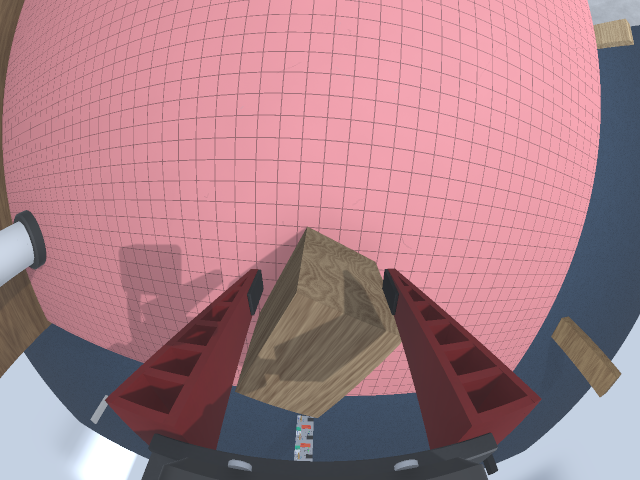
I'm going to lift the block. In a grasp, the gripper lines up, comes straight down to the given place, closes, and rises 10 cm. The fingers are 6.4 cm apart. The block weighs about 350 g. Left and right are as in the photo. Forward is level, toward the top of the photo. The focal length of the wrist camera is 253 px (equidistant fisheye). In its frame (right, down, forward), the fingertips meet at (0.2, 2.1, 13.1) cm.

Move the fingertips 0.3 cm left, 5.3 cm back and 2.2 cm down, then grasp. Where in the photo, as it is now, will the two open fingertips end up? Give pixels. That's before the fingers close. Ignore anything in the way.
(273, 326) and (363, 326)

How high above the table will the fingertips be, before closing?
5.1 cm

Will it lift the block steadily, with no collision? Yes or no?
No

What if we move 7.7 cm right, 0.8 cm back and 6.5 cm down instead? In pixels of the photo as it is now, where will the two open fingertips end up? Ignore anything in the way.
(379, 245) and (451, 245)

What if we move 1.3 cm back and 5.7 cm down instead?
(280, 255) and (365, 255)

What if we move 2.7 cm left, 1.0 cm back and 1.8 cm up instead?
(208, 311) and (333, 315)

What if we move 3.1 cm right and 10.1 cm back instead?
(320, 390) and (402, 385)

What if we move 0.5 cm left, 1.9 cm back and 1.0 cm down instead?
(261, 297) and (368, 297)

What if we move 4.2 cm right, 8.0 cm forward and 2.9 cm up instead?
(353, 109) and (510, 131)

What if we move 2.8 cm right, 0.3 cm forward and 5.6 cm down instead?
(316, 235) and (402, 235)

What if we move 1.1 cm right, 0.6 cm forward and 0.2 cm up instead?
(280, 271) and (405, 270)
